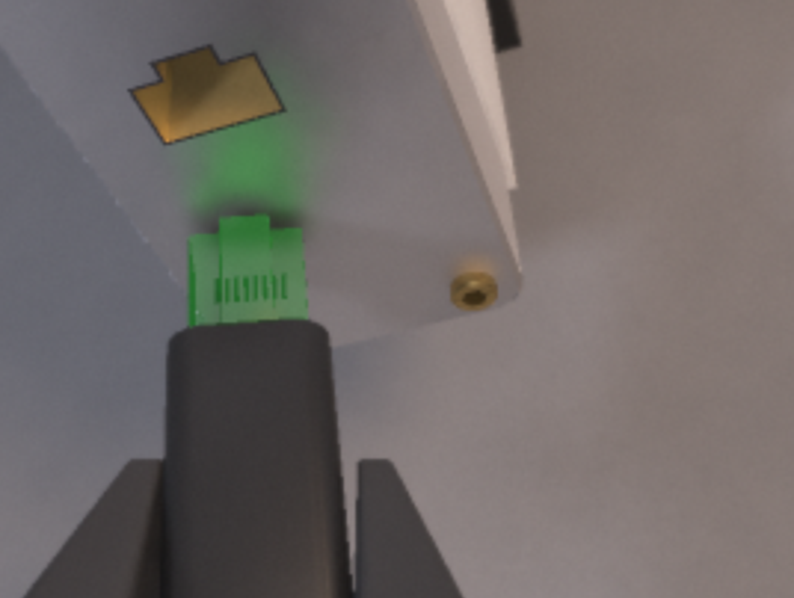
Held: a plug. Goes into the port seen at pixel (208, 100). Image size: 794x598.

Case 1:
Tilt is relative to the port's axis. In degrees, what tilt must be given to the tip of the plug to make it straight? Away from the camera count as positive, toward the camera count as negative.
-3°
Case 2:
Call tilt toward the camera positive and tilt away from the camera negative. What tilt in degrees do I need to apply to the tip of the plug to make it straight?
+3°
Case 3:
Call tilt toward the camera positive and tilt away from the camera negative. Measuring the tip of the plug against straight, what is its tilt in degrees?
-3°
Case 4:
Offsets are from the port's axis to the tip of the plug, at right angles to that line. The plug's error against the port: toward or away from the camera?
Away
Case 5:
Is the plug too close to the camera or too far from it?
Too far
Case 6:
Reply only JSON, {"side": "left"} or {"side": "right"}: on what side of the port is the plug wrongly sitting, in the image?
{"side": "right"}
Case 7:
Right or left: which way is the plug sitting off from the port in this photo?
right
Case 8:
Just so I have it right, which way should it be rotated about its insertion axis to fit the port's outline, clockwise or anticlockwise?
Anticlockwise
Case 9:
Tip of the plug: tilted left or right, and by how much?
Left by 2°
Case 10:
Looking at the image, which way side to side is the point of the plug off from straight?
Left
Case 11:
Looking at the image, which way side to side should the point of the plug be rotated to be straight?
Right
